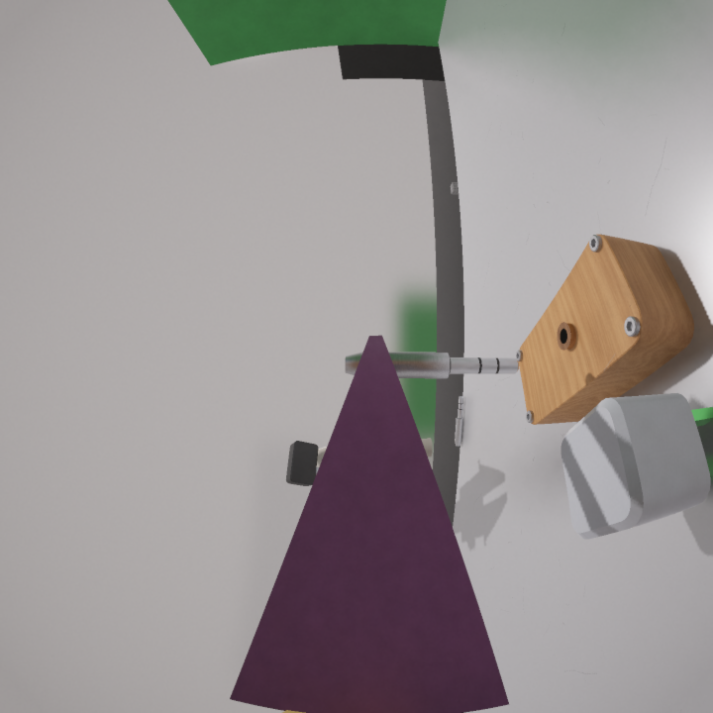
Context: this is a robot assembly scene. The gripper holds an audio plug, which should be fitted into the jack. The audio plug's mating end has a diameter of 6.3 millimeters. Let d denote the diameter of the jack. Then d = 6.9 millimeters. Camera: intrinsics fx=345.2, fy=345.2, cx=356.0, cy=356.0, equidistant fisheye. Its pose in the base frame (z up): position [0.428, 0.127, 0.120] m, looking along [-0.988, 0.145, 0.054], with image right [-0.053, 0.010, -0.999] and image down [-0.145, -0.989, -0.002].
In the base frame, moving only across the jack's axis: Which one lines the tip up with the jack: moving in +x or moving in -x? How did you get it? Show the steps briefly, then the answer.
Move down in the image ≈ -12.8 mm, along [-0.17, -0.99, 0.00]
Move away from the camera ≈ 6.4 mm, along [-0.99, 0.17, 0.00]
x: -12.8 × -0.17 + 6.4 × -0.99 = -4.2 mm
=> -x

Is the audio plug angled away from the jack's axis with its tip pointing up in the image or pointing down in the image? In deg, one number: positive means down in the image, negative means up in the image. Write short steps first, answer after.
Tip at (516, 365)
50 mm back along its center line: (396, 365)
If it were straight, that would be at (396, 366)
The difference has a component of 0.9 px up in the image
At about 2.59 px/mm, that's 0.9 / 2.59 = 0.3 mm
Its back end leans asin(0.3 / 50) = 0° that way
=> 0

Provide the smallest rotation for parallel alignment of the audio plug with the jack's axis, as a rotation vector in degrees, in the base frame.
[0, 0, 0]

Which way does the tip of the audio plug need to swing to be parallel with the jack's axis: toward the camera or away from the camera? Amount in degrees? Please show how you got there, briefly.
If it were straight, the audio plug would be seen about 66° from end-on
It's seen about 66° from end-on
Its back end leans 66 - 66 = 0°
=> 0°

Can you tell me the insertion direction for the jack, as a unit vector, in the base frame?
[0.00, 0.00, -1.00]

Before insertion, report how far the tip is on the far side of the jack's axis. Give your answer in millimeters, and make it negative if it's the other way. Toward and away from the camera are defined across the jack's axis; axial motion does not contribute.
-6.4

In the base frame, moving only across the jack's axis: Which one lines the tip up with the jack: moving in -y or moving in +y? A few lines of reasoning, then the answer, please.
Move down in the image ≈ -12.8 mm, along [-0.17, -0.99, 0.00]
Move away from the camera ≈ 6.4 mm, along [-0.99, 0.17, 0.00]
y: -12.8 × -0.99 + 6.4 × 0.17 = 13.8 mm
=> +y
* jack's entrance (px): (563, 336)
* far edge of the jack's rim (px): (559, 336)
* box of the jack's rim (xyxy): [560, 328, 567, 343]
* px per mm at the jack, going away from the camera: 1.1
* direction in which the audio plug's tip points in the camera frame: [1.00, 0.01, -0.05]
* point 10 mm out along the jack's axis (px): (545, 335)
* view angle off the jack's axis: 59°
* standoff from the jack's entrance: 26.8 mm
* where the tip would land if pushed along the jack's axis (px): (570, 365)
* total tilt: 0°
